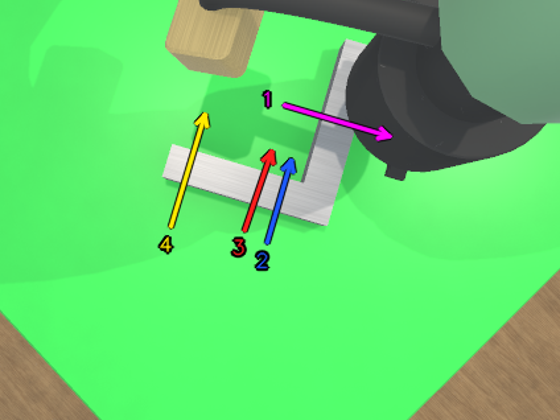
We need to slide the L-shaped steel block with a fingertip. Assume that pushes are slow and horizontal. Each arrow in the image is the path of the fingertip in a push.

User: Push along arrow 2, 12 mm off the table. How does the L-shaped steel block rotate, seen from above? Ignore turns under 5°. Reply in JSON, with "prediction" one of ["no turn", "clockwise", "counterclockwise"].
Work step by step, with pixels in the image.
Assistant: The push goes from (267, 242) to (291, 160).
In the image, it goes mostly up.
The center of mass is at (291, 153).
The push's line passes through the center of mass.
Pushing up, through the center of mass, slides it with almost no turn.
Answer: {"prediction": "no turn"}
